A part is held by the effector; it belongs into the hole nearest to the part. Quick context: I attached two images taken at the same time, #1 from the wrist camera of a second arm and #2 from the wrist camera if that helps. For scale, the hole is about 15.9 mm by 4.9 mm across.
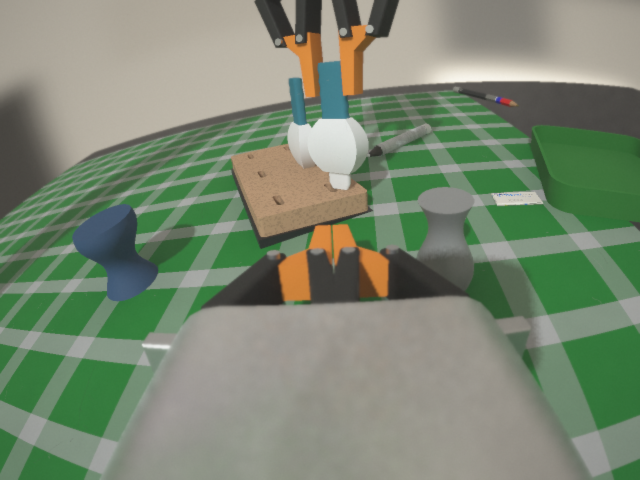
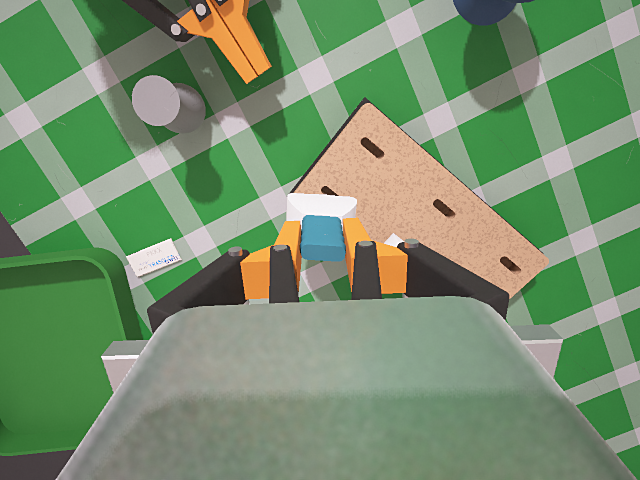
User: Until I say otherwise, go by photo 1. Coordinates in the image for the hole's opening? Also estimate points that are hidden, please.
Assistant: x=330, y=187
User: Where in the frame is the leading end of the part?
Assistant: x=340, y=188
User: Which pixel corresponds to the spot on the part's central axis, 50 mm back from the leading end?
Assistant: x=334, y=109
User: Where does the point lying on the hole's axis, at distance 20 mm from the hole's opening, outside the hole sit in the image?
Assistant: x=327, y=158
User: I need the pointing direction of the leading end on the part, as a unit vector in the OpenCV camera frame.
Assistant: [0.08, 0.89, 0.45]
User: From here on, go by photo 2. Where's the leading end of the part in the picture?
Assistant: x=320, y=196
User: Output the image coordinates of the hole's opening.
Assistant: x=332, y=196
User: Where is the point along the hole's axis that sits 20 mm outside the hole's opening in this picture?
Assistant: x=333, y=203
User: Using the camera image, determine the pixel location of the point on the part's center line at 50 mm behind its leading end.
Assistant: x=321, y=226
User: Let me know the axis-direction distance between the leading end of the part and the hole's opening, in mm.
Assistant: 0.4 mm
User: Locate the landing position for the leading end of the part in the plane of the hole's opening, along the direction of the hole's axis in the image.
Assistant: x=320, y=196
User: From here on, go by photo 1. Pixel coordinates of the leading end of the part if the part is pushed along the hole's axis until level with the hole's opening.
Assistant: x=340, y=188
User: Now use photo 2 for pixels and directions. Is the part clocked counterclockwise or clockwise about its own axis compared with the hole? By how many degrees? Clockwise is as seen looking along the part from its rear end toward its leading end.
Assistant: counterclockwise, 35°
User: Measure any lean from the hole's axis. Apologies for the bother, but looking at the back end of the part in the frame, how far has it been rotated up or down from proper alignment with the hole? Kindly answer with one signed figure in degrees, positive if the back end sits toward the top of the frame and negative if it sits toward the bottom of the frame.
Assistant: -4°
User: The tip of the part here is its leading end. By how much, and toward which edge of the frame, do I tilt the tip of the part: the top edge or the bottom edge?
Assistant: 4° toward the bottom edge
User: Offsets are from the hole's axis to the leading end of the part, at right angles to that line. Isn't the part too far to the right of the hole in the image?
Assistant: No
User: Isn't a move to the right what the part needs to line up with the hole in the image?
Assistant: Yes
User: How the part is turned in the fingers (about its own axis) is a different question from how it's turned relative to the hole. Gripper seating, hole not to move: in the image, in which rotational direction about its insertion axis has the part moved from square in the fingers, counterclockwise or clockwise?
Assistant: Clockwise
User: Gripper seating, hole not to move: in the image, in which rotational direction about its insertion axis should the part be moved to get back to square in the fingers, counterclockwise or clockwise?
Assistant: Counterclockwise
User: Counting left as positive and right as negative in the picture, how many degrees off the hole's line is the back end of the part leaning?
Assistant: -2°
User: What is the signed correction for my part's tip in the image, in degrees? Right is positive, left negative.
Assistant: 2°
